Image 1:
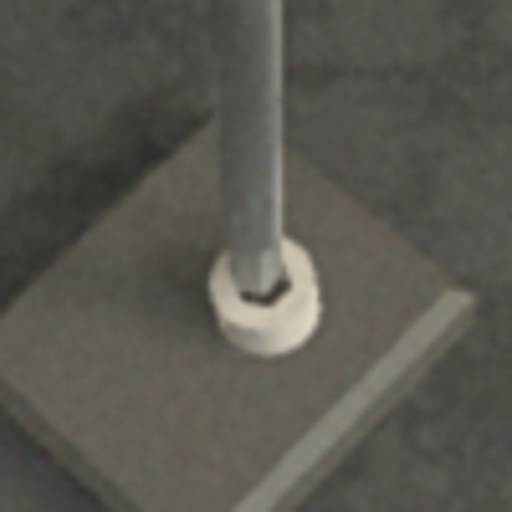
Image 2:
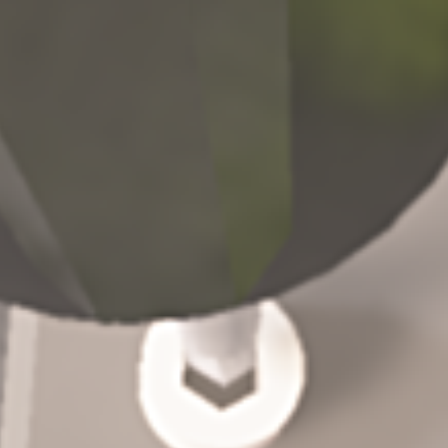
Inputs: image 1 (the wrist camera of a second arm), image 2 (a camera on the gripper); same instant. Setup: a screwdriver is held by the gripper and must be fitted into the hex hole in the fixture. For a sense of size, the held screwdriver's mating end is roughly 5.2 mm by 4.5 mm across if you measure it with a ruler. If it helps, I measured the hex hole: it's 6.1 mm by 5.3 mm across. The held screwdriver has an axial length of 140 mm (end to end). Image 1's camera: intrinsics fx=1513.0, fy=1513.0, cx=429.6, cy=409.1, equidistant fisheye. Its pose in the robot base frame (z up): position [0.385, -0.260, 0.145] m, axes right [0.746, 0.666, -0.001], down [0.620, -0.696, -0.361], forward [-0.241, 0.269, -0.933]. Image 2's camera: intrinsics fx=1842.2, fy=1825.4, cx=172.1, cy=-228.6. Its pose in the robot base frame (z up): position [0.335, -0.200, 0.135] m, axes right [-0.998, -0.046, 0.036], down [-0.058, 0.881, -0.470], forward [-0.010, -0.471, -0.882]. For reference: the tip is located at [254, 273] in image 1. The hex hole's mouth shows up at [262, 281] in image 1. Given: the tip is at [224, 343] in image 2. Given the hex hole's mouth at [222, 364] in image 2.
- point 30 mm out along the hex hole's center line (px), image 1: [225, 121]
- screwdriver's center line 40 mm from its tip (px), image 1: [245, 54]
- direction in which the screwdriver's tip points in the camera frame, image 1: [-0.09, 0.32, 0.94]
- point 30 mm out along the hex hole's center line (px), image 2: [258, 256]
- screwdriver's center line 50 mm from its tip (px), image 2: [177, 128]
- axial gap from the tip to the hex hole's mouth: 3.2 mm
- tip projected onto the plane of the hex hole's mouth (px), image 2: [221, 352]
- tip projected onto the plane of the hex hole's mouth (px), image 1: [258, 287]

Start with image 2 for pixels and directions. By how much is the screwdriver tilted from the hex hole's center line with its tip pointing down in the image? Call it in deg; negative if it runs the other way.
-1

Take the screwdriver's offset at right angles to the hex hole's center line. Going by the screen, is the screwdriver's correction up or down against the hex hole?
The correction is down on the screen.

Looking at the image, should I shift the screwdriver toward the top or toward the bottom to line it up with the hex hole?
Shift it toward the bottom of the image.

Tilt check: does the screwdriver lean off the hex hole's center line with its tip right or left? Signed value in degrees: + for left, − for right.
-6

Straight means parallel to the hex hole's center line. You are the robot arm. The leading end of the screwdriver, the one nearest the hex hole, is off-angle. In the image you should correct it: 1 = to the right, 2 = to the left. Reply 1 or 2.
2

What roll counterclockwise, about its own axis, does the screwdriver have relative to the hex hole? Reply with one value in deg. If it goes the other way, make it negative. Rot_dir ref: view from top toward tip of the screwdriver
2
